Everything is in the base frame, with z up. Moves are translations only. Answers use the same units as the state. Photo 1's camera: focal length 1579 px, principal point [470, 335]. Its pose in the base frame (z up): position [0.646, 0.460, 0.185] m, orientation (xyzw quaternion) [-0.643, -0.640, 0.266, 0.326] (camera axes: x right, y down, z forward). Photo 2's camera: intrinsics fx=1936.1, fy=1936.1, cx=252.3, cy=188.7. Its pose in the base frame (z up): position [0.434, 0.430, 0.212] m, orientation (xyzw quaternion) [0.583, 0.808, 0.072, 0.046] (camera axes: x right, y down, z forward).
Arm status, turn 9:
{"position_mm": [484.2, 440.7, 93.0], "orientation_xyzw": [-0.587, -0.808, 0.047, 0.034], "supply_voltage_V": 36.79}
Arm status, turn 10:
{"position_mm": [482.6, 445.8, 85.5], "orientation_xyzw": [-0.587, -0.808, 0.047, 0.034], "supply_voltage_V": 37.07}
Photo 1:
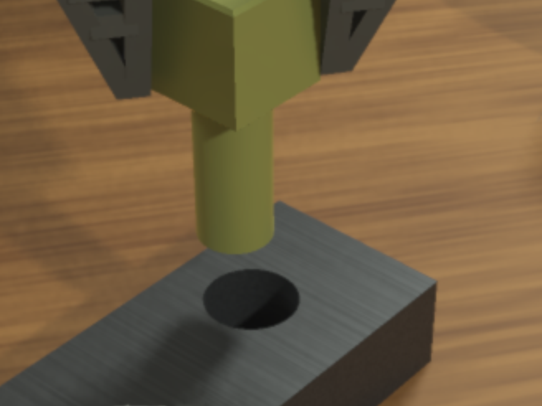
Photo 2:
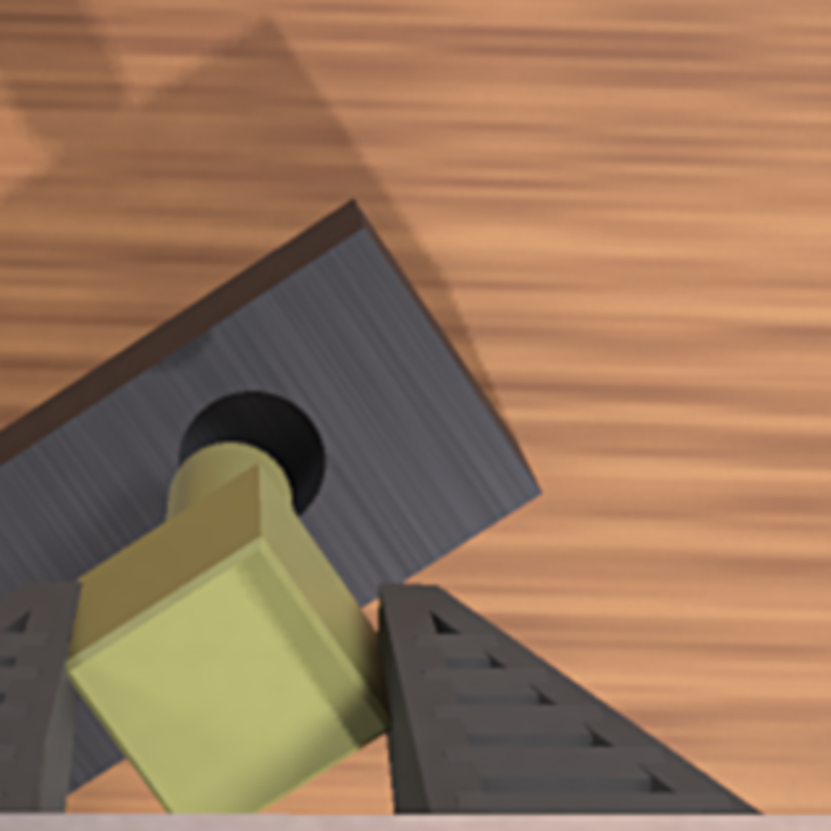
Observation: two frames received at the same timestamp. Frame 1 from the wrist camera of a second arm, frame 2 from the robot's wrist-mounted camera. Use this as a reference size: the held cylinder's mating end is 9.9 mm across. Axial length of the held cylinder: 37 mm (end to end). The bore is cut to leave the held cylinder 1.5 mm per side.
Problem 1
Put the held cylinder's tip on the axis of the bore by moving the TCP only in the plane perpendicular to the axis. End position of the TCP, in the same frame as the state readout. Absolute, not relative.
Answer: [482.3, 447.7, 85.5]
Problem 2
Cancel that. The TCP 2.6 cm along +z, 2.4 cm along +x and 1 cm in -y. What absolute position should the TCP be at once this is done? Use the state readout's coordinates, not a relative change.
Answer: [506.6, 435.8, 111.5]
